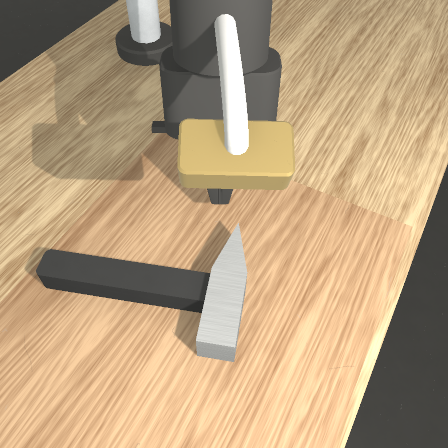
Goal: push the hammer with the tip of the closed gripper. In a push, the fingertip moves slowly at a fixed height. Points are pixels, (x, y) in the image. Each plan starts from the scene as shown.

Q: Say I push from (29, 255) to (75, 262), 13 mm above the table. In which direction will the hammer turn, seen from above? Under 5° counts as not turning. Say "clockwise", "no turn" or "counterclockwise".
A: no turn

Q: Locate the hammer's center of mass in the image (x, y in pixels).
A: (217, 297)

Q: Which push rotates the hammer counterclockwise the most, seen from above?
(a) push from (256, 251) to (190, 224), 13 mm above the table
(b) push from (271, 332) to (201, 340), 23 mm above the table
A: (a)
